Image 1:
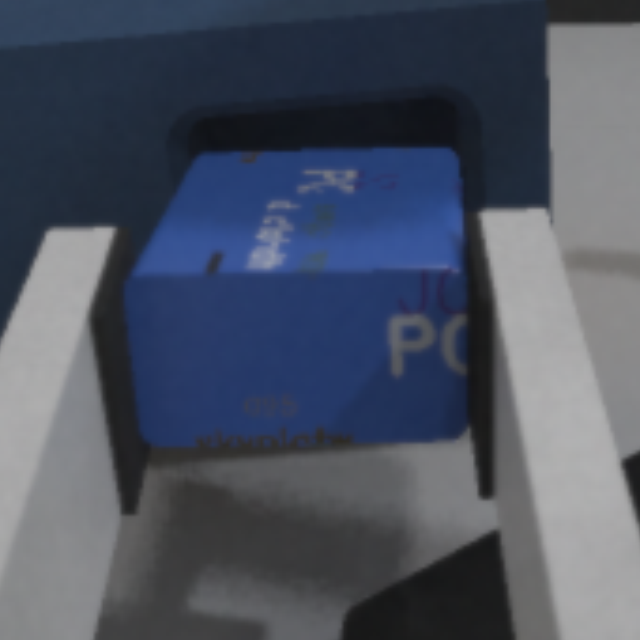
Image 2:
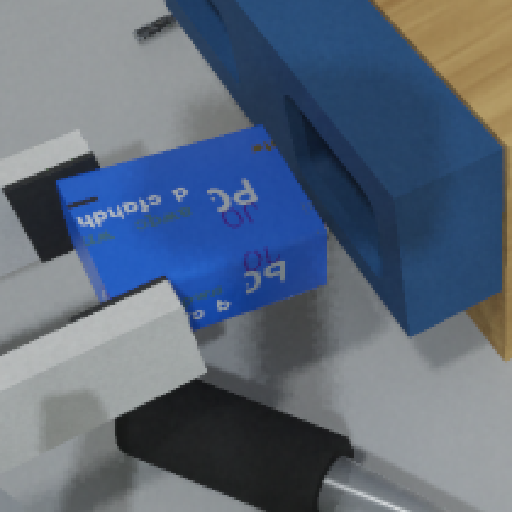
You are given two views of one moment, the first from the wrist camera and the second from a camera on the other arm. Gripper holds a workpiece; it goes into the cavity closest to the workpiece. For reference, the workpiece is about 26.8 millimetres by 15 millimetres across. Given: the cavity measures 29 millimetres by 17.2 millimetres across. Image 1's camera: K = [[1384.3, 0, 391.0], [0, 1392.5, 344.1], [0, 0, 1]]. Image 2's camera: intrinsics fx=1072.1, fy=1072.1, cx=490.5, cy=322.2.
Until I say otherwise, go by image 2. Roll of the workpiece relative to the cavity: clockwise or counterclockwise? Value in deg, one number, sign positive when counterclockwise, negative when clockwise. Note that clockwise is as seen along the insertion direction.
-3
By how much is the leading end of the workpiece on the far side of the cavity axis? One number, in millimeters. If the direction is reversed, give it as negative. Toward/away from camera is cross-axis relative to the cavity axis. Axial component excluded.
0.1
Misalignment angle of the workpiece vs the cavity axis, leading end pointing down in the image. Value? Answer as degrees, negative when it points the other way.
7
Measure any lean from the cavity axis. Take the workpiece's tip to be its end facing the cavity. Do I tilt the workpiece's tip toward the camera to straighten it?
Yes.
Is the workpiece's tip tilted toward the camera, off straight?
No.
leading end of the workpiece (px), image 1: (328, 222)
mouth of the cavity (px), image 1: (329, 190)
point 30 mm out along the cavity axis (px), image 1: (325, 333)
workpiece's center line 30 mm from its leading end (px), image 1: (302, 339)
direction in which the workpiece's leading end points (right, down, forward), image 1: [0.03, -0.40, 0.92]
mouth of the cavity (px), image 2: (333, 186)
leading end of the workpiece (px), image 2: (293, 204)
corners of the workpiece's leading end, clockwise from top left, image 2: (259, 120), (327, 229), (326, 289), (263, 182)
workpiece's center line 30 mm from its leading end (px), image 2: (115, 259)
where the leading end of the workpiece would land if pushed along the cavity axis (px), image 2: (333, 186)
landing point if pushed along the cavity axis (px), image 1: (329, 190)
